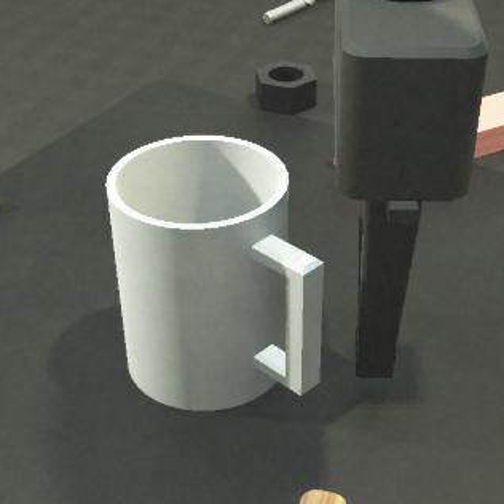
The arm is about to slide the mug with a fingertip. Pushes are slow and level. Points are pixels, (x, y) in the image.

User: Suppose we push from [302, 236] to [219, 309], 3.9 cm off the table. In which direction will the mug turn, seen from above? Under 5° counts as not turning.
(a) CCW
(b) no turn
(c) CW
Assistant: c
